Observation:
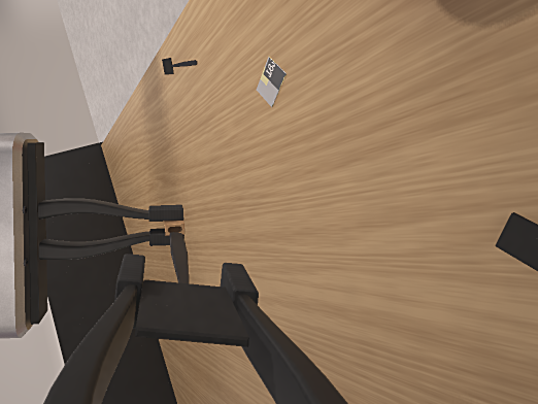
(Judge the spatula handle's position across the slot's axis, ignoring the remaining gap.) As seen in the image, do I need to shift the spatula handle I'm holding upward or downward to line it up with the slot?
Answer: downward
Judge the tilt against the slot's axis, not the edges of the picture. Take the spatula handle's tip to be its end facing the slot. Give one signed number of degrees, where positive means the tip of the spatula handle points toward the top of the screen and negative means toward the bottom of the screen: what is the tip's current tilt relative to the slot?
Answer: -3
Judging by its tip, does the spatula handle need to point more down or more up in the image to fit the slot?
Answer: up
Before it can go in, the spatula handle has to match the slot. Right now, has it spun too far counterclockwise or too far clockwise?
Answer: clockwise
